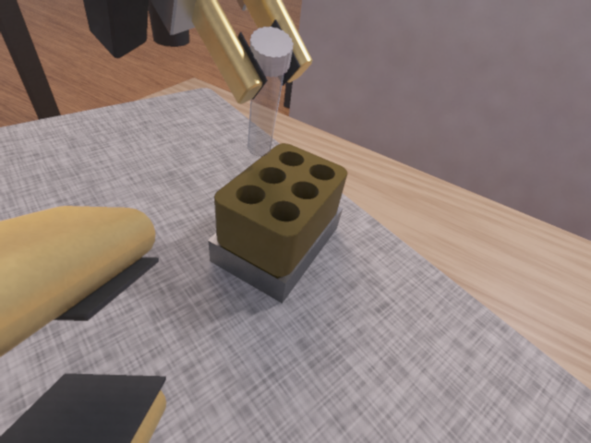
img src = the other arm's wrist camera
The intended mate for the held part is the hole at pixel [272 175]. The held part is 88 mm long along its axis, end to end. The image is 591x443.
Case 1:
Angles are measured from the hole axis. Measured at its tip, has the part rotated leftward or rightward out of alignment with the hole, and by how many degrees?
Leftward, 3°
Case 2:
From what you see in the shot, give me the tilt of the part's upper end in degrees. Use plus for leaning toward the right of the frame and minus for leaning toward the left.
3°
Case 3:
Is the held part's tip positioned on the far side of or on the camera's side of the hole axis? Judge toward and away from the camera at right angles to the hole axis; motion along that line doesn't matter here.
Far side
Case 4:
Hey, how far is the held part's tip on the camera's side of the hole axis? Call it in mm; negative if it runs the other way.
-14.2
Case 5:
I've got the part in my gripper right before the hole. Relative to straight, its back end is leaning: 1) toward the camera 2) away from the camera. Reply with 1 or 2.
1
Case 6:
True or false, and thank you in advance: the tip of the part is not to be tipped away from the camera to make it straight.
True
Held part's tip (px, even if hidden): (259, 147)
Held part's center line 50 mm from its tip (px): (265, 97)
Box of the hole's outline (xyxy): [258, 167, 286, 183]
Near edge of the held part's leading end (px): (258, 156)
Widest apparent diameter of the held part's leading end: 21 px
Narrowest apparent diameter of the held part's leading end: 17 px
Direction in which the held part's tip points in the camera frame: [-0.17, 0.40, 0.90]
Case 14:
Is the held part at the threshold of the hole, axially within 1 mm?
No
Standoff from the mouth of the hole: 13.2 mm
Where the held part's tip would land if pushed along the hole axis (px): (258, 162)
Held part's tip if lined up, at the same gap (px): (273, 160)
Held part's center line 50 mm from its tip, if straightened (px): (262, 78)
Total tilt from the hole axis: 21 degrees
